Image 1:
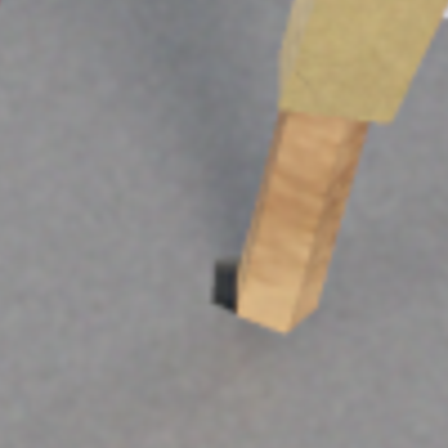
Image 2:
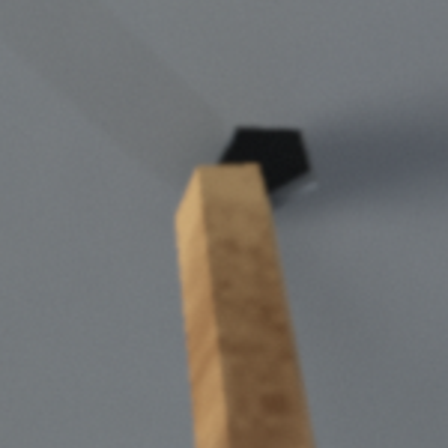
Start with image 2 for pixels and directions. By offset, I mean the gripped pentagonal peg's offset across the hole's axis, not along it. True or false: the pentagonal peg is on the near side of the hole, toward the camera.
False

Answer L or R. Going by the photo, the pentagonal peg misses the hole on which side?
L

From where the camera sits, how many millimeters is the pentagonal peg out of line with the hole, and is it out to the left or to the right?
4.0 mm, to the left

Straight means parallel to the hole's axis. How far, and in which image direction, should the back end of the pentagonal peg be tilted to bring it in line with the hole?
4° to the left

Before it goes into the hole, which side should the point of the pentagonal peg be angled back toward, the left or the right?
It should be angled back toward the right.
